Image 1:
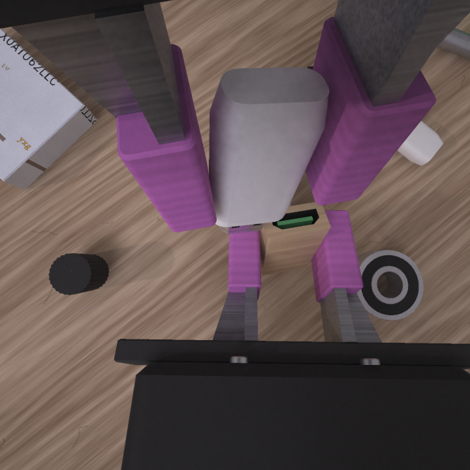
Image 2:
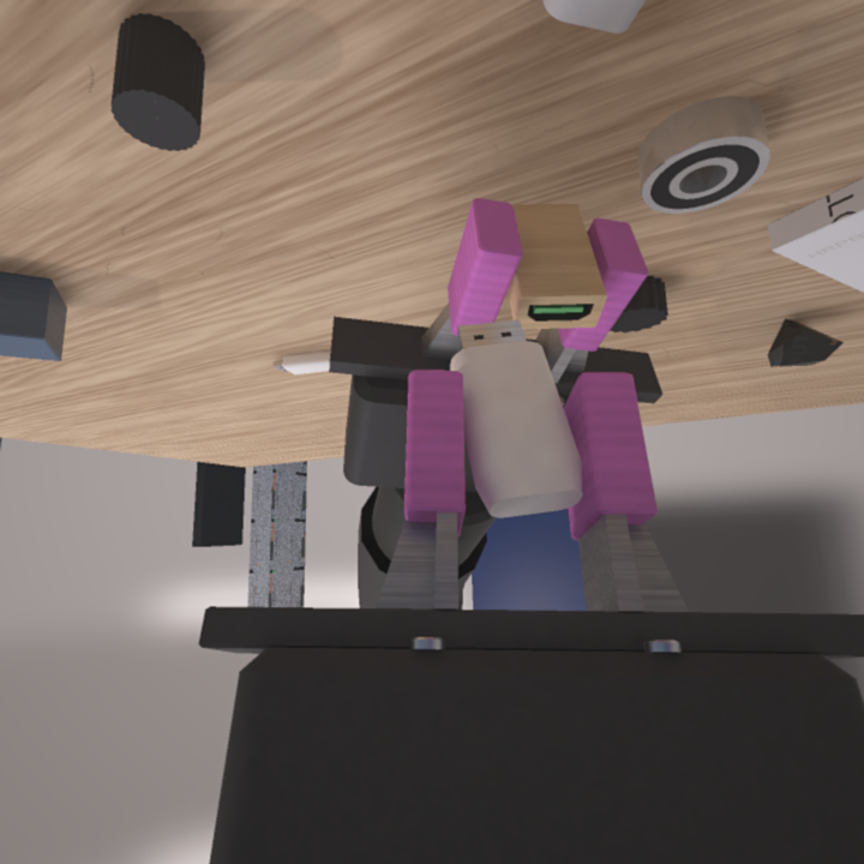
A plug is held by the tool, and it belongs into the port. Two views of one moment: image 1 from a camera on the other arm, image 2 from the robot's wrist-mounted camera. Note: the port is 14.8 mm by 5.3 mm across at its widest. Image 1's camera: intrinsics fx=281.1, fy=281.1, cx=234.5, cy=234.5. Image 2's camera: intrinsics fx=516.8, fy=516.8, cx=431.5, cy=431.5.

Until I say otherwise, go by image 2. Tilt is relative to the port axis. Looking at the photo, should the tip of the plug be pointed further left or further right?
It should be pointed further right.

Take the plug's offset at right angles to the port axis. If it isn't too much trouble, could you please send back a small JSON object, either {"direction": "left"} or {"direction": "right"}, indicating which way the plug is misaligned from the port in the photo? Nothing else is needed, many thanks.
{"direction": "left"}
